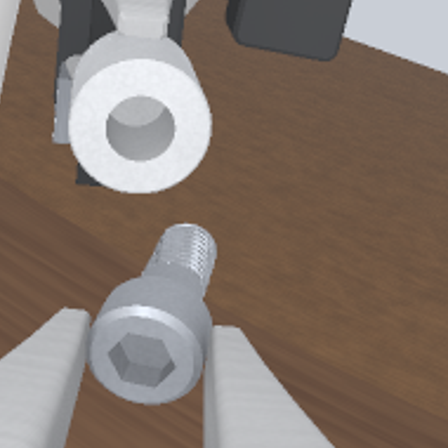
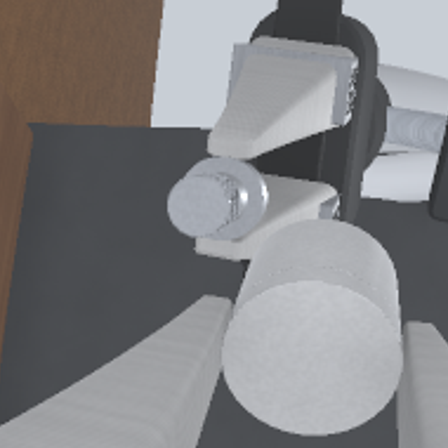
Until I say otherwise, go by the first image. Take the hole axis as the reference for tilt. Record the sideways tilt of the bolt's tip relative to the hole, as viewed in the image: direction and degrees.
Right, 15°
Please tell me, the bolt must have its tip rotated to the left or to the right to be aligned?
To the left.
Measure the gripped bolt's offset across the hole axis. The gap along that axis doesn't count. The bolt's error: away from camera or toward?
Away from the camera.
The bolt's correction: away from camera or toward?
Toward the camera.
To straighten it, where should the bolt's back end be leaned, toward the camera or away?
It should be leaned away from the camera.
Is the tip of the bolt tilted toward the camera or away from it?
away
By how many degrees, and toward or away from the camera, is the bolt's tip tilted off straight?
4 degrees, away from the camera.
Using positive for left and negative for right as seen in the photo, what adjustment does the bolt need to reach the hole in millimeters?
+4 mm
